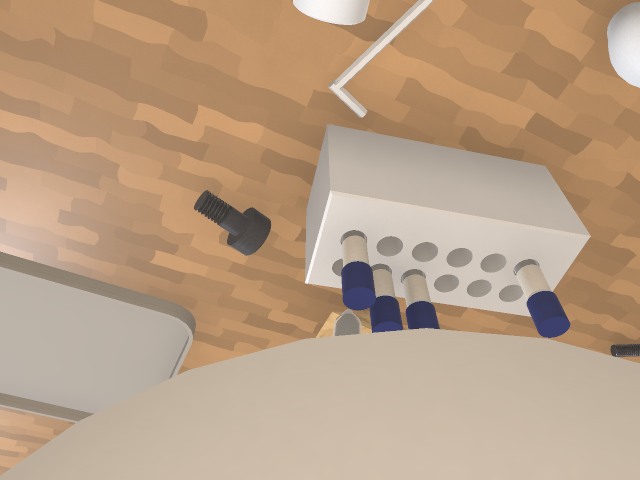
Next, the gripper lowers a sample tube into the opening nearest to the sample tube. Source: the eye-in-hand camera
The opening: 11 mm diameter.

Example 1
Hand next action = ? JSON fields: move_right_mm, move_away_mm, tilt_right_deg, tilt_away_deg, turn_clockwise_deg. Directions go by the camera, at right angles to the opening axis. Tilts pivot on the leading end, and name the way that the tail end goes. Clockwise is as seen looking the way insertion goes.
{"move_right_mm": -0.3, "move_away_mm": 5.5, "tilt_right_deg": 4, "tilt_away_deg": 15, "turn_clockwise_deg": 0}
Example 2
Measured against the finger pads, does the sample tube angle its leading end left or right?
right
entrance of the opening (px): (344, 267)
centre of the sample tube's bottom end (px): (348, 311)
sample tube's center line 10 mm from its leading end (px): (347, 326)
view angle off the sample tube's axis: 32 degrees
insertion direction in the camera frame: [-0.01, -0.63, 0.78]
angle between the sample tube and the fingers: 24 degrees
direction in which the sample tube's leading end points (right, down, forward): [0.08, -0.41, 0.91]
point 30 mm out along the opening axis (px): (348, 320)
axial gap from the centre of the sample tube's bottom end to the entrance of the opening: 31 mm
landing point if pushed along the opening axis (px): (344, 258)
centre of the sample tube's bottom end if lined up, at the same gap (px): (348, 321)
